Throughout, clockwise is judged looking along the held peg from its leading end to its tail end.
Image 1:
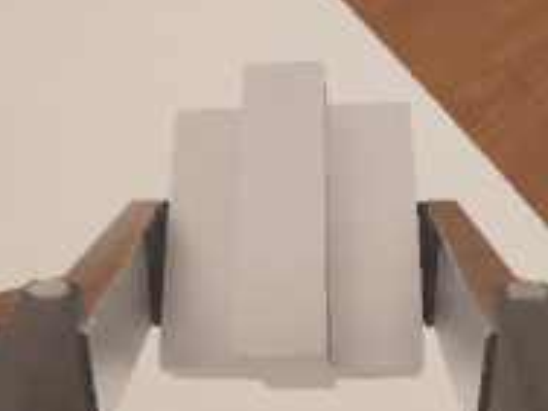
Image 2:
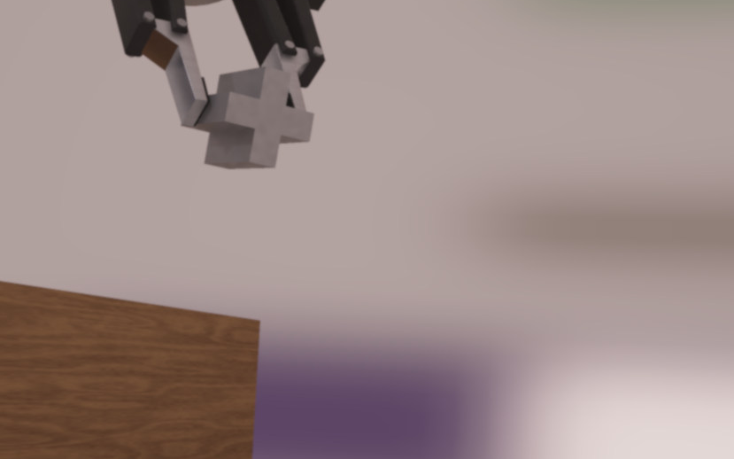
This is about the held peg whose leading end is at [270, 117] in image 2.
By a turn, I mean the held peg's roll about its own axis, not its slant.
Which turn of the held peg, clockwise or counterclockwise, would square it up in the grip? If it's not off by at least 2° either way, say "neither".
counterclockwise

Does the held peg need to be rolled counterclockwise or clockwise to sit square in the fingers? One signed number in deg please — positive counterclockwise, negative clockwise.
4
